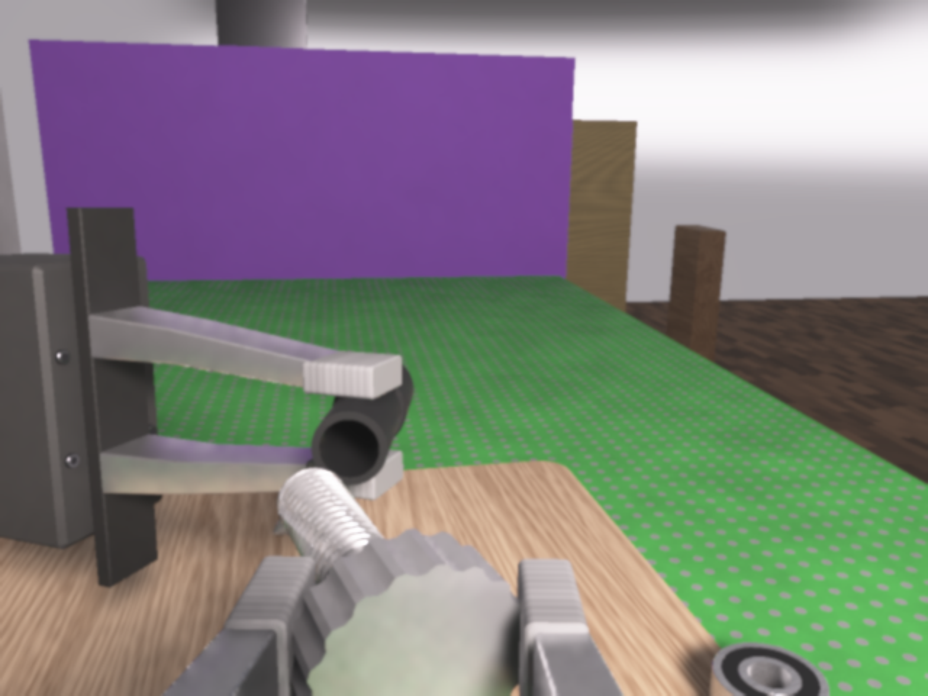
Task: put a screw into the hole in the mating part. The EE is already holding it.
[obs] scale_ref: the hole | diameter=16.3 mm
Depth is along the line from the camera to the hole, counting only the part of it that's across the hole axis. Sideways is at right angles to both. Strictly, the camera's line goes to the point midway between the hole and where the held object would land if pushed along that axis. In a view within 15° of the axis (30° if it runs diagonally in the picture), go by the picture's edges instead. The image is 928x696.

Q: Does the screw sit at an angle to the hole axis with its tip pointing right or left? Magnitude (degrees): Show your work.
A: Tip at (310, 498)
50 mm back along its center line: (386, 617)
If it were straight, that would be at (248, 607)
The difference has a component of 128.0 px right
At about 5.83 px/mm, that's 128.0 / 5.83 = 22.0 mm
Its tail end leans asin(22.0 / 50) = 26° that way, so its tip points left
So: Left, 26°

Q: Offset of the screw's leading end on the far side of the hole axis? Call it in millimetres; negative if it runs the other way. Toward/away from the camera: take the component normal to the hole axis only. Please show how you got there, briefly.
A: Tip at (310, 498), hole at (349, 448)
Gap along the axis ≈ 32.0 mm
Pushed straight in, it lands at (334, 455)
Its miss has a component of 12.7 px farther from the camera
Scale that way ≈ 3.55 px/mm
Offset = 12.7 / 3.55 = 3.6 mm
So: +3.6

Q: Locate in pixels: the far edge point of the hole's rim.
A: (335, 473)

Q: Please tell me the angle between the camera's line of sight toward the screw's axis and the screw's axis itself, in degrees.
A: 30°

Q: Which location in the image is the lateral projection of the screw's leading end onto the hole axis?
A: (327, 490)

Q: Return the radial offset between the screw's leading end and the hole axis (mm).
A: 4.4 mm

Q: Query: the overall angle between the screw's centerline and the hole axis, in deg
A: 27°
